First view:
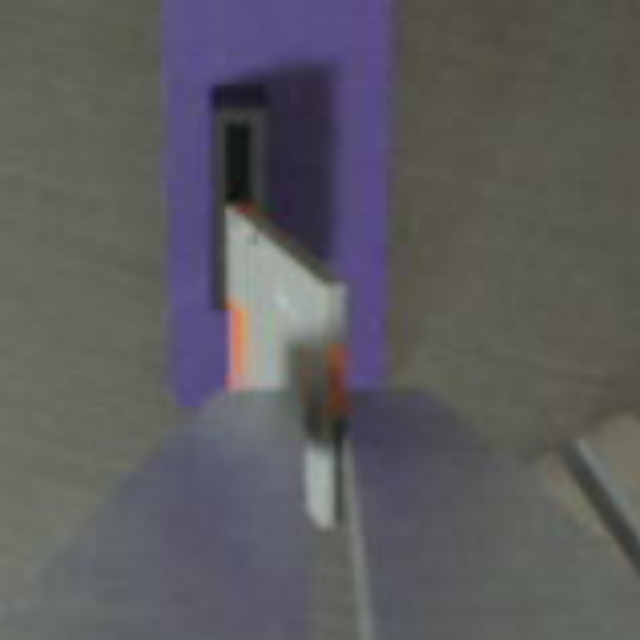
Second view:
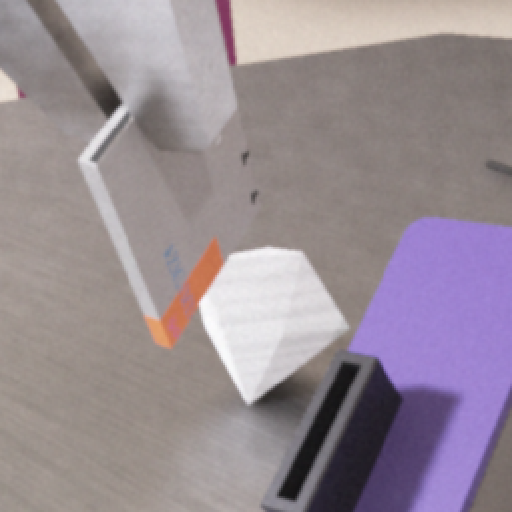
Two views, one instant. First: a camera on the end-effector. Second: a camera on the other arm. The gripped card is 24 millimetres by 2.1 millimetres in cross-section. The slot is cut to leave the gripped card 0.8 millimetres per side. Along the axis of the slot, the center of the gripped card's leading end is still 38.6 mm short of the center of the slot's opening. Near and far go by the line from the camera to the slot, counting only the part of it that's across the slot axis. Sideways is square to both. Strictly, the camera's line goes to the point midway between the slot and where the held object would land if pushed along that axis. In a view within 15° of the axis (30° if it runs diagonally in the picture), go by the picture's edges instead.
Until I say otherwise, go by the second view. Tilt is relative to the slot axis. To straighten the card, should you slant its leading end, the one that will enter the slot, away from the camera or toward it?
toward
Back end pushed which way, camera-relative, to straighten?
Away from the camera.
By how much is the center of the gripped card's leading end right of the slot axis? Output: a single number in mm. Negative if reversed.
+1.2
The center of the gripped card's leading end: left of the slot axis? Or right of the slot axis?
Right
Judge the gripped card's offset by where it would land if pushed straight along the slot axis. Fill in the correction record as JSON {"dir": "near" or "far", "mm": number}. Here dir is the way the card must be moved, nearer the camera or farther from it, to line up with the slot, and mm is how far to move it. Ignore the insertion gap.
{"dir": "near", "mm": 0.8}
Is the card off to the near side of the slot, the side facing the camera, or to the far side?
far
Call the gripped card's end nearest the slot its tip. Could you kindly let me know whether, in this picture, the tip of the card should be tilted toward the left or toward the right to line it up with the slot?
The tip should be tilted toward the right.
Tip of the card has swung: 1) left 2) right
1
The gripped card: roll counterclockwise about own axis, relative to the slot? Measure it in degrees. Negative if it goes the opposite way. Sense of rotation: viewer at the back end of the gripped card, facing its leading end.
0
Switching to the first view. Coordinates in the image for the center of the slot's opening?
[238, 212]
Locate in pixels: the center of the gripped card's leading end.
[237, 307]
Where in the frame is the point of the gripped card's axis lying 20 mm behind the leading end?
[293, 366]
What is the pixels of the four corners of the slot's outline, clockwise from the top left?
[224, 122], [252, 122], [252, 298], [225, 298]
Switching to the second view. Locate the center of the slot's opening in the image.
[319, 429]
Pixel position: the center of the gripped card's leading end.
[211, 273]
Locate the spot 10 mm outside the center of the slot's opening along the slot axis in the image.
[294, 396]
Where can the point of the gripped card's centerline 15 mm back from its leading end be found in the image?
[186, 194]
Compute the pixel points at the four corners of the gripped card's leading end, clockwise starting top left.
[247, 204], [261, 208], [172, 349], [157, 343]
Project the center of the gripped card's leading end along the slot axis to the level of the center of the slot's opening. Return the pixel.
[323, 421]
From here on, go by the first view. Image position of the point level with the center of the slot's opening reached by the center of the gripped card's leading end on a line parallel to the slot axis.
[238, 202]
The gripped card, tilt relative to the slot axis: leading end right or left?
Left
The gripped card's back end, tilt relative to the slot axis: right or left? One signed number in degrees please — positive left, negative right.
-16
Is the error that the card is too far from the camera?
No
